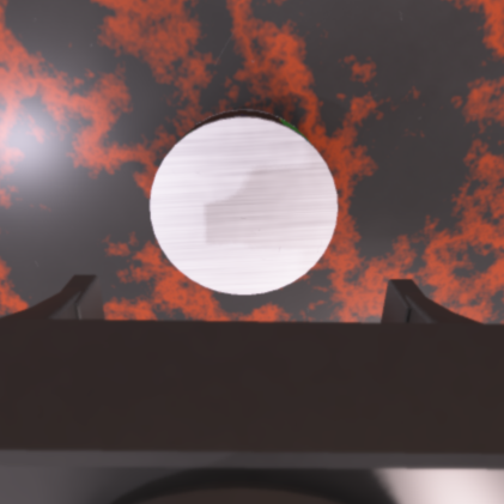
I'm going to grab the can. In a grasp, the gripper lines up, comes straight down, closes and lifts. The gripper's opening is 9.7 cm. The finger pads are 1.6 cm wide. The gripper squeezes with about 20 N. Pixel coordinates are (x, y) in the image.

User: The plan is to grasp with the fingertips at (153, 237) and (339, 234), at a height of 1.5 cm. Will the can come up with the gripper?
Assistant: Yes
